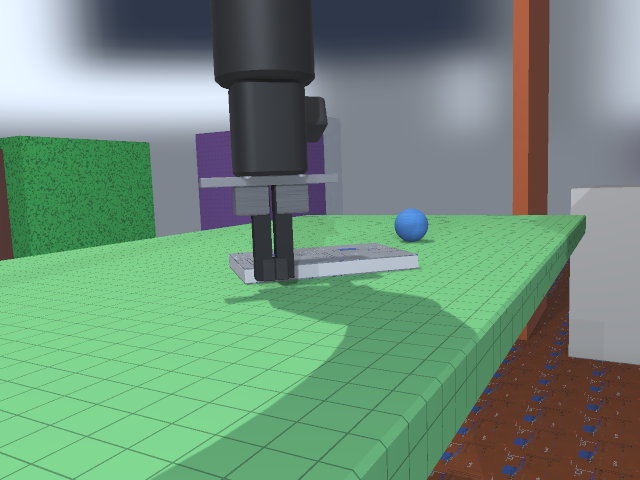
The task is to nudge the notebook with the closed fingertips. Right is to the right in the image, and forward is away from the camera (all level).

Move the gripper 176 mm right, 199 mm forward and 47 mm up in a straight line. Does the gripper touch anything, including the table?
No
